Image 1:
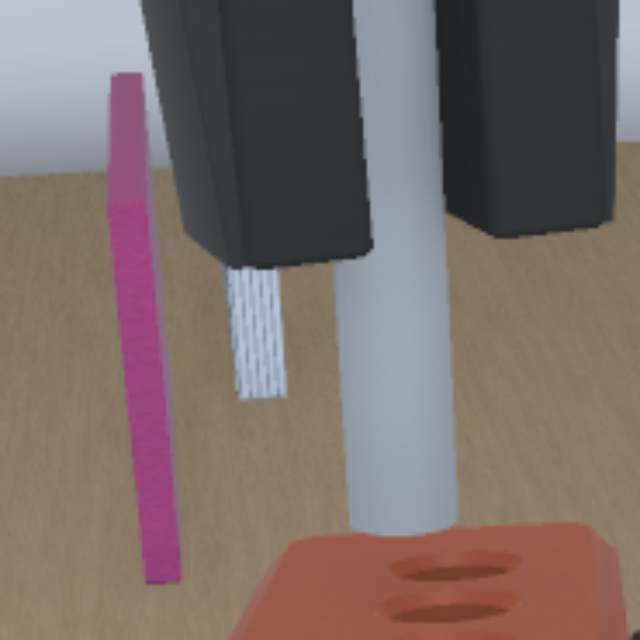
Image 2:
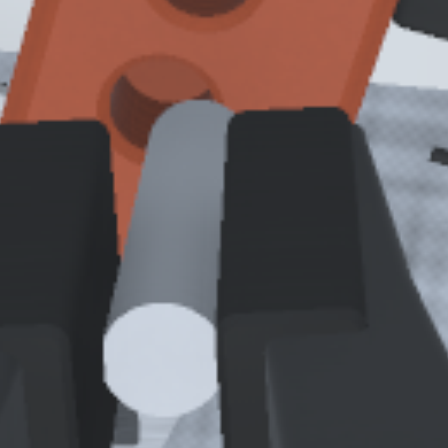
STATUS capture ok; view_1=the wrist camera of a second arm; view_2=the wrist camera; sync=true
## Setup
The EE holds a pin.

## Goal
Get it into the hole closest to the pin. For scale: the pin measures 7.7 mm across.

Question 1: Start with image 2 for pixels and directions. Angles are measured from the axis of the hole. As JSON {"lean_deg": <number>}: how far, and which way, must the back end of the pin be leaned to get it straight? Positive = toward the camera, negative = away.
{"lean_deg": -6.4}

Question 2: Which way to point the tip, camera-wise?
Toward the camera.

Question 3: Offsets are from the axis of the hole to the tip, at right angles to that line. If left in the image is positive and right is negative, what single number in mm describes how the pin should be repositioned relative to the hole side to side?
+3.3 mm

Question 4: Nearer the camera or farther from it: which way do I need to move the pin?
Nearer the camera.

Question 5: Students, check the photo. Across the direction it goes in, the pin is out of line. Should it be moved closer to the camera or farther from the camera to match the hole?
Closer

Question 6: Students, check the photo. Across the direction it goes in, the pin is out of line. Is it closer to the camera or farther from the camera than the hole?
Farther
